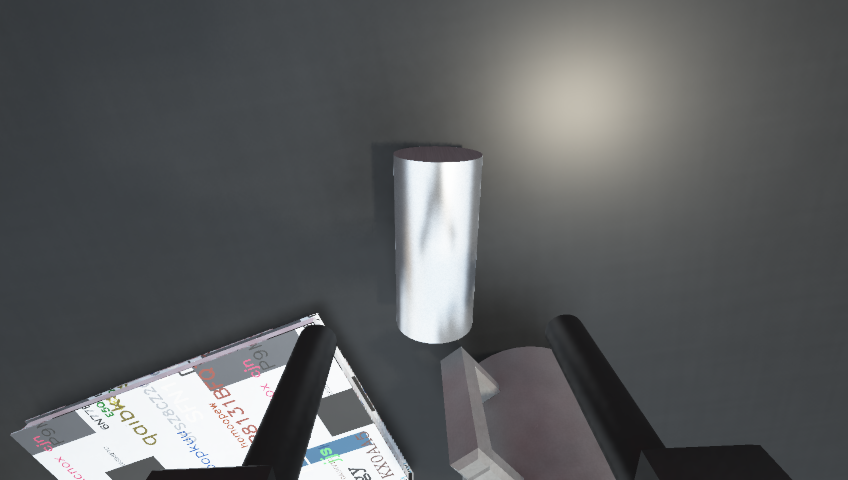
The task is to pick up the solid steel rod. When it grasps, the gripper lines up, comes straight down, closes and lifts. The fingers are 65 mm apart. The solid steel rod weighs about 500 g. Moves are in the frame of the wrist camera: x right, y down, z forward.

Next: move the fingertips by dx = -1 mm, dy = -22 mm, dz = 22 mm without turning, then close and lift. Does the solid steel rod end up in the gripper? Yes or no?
No
